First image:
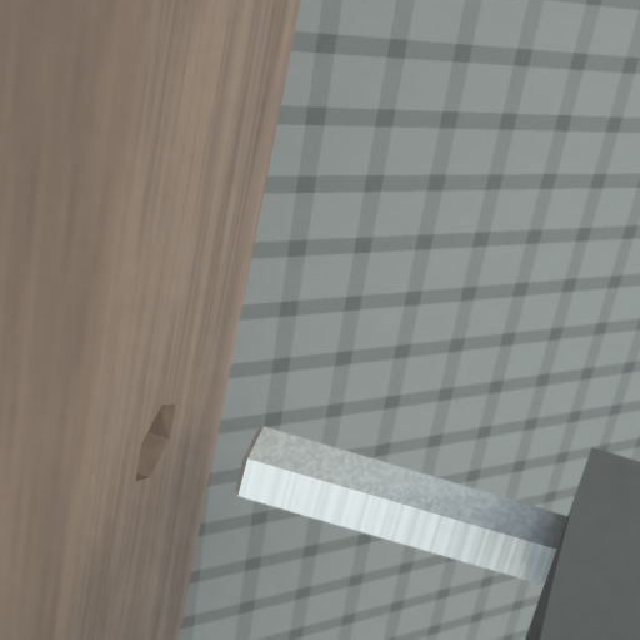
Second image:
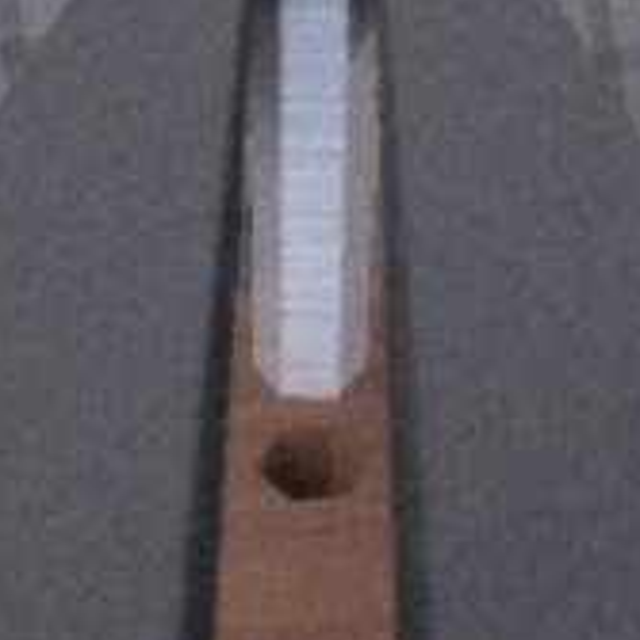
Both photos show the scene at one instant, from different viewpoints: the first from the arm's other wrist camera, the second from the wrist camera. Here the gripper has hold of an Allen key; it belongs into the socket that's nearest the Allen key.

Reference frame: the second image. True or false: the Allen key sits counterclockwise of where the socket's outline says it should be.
False.

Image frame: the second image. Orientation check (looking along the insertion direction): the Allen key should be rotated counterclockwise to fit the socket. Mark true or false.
True

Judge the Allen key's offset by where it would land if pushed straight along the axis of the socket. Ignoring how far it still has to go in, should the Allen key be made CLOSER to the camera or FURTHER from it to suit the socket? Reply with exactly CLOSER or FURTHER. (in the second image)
CLOSER

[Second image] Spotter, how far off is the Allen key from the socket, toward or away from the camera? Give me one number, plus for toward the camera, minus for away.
-1.0 mm
